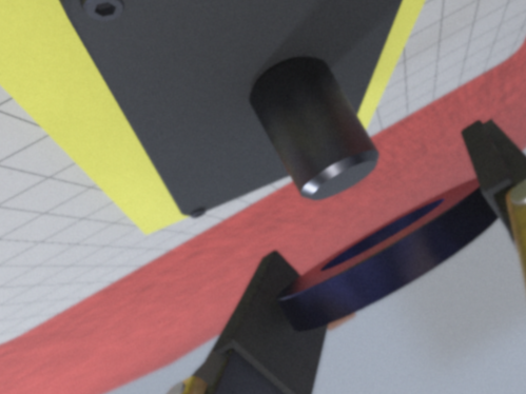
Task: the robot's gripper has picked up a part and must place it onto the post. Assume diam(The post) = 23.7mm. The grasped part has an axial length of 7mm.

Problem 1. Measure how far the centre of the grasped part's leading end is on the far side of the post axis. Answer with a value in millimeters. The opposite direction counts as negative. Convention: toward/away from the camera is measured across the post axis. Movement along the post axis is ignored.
-16.5
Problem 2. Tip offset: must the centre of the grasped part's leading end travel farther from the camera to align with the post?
Yes
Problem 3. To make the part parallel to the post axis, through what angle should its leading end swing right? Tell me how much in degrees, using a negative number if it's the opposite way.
0
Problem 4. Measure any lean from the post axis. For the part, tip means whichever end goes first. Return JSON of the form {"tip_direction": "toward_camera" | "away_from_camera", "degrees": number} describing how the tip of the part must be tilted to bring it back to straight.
{"tip_direction": "away_from_camera", "degrees": 11}
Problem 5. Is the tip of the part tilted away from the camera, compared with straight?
No
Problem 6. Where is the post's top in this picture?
[344, 181]
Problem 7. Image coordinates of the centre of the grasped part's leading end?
[382, 233]
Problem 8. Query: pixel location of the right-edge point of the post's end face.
[376, 163]
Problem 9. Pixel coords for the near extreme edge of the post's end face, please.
[339, 172]
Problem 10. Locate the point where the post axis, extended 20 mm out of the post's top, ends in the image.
[381, 246]
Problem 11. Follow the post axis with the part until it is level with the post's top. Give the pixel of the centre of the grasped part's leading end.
[342, 162]
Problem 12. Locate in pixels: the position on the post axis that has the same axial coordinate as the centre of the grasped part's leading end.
[379, 242]
